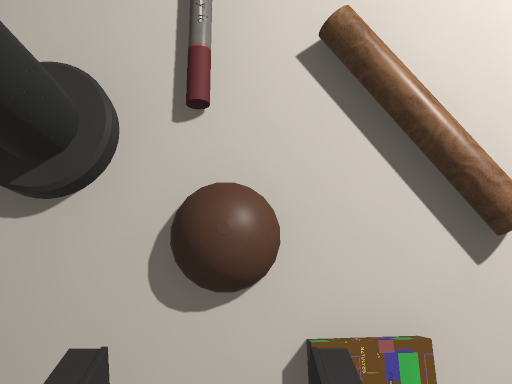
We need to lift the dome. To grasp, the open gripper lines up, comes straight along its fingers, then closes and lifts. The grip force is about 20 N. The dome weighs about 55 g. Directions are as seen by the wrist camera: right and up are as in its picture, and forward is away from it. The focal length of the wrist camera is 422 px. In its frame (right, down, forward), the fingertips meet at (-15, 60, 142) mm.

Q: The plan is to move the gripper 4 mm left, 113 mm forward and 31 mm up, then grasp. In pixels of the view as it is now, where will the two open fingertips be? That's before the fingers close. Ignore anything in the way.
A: (168, 238) and (279, 239)

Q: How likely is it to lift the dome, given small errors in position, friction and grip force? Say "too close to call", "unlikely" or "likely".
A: too close to call
